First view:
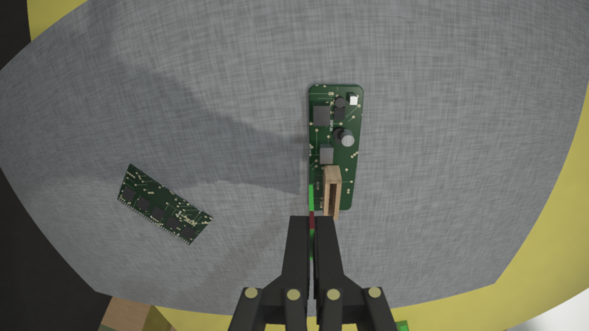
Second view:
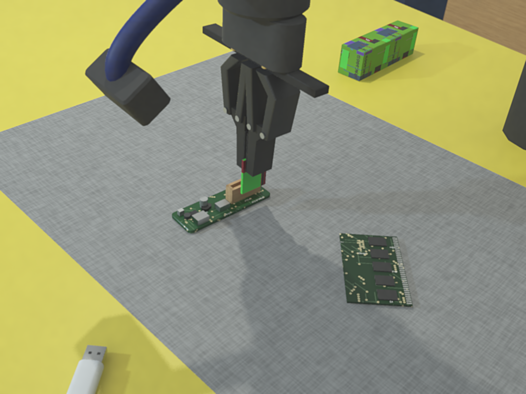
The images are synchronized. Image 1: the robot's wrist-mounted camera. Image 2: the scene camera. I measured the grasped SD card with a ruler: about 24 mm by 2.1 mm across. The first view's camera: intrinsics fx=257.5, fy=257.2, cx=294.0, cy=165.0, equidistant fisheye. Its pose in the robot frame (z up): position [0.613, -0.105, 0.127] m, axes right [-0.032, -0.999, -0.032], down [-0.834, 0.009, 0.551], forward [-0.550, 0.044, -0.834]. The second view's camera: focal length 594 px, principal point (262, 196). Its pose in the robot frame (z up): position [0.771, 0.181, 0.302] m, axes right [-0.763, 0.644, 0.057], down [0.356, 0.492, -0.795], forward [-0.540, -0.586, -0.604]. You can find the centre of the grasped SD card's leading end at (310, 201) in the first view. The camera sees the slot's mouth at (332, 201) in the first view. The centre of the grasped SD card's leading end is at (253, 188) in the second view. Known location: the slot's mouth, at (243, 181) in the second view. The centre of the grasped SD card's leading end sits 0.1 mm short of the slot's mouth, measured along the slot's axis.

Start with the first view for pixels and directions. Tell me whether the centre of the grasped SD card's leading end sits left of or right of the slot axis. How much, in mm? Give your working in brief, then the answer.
Leading end at (310, 201), slot at (332, 201)
Gap along the axis ≈ 0.1 mm
Pushed straight in, it lands at (310, 201)
Its miss has a component of 21.6 px left
Scale that way ≈ 1.77 px/mm
Offset = 21.6 / 1.77 = 12.2 mm
So: 12.2 mm left
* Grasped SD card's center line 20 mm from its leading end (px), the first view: (311, 227)
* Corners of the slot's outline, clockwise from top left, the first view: (329, 183), (337, 183), (334, 217), (327, 217)
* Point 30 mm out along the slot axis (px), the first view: (336, 242)
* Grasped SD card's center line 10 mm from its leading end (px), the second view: (253, 178)
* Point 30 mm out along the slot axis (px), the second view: (245, 150)
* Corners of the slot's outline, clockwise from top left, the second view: (229, 185), (254, 175), (257, 177), (232, 188)
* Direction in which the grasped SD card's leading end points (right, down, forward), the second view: [-0.06, 0.79, 0.60]
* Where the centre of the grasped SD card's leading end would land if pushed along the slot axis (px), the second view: (253, 188)
